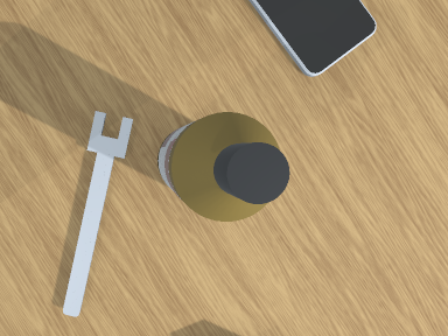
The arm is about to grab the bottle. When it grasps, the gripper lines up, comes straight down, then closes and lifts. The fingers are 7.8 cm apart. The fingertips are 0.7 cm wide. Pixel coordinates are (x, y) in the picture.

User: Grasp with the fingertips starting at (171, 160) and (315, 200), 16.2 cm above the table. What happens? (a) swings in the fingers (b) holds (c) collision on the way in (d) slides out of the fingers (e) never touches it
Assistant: b
